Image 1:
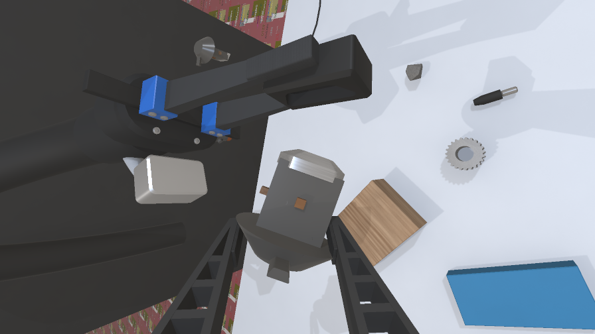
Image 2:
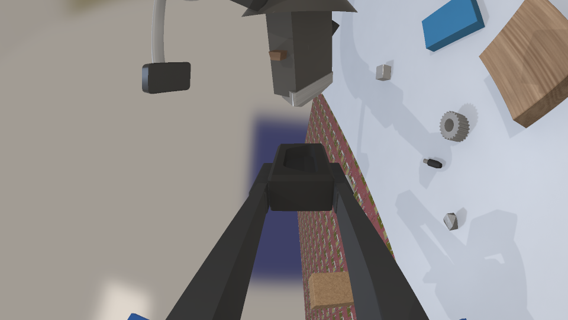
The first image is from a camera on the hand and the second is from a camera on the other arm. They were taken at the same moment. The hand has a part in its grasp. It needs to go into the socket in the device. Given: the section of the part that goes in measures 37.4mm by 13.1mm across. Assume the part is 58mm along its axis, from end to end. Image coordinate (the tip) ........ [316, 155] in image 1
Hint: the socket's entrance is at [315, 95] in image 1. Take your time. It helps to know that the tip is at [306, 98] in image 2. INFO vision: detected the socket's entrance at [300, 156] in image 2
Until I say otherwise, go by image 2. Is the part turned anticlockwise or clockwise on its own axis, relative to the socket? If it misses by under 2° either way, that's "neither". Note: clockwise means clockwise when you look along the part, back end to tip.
clockwise
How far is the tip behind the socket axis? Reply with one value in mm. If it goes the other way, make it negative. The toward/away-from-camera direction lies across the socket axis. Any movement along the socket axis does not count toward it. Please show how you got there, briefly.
Image 2: tip at [306, 98], socket at [300, 156]
Image 1: tip at [316, 155], socket at [315, 95]
Let g be the gap along the axis, d the offset away from image 2's camera, and s the offset to the right in image 2
s ≈ 3.6 mm
In image 2 it looks 29.8 mm out along the axis: 0.93 g + 0.36 d - 0.01 s = 29.8
In image 1 it looks 2.2 mm across the axis (right is positive): 0.89 d + 0.46 s = 2.2
Solving: g = 31.8 mm, d = 0.6 mm
Answer: 0.6
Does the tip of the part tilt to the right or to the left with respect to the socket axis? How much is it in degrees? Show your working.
Tip at [306, 98]
30 mm back along its center line: [303, 40]
If it were straight, that would be at [304, 40]
The difference has a component of 0.9 px to the left
At about 2.1 px/mm, that's 0.9 / 2.1 = 0.4 mm
Its back end leans asin(0.4 / 30) = 1° that way, so its tip points to the right
Answer: right, 1°
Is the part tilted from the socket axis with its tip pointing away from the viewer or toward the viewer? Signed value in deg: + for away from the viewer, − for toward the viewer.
19
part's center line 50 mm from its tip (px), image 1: [284, 243]
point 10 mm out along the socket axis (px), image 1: [314, 113]
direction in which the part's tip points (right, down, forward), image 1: [0.34, -0.94, -0.02]
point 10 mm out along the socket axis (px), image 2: [299, 139]
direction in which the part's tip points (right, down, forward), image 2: [0.08, 0.76, 0.65]
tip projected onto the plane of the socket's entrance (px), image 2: [306, 156]
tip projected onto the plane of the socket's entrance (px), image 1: [319, 98]
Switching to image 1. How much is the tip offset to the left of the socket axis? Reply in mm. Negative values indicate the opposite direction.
-2.2
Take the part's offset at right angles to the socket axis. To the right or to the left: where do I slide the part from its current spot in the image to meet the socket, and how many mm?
To the left, 2.2 mm
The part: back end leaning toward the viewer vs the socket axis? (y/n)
no
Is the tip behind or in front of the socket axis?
behind
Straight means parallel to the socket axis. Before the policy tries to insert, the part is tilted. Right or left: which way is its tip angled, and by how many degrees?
Right, 17 degrees
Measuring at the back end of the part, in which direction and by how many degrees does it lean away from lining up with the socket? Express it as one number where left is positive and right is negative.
+17°
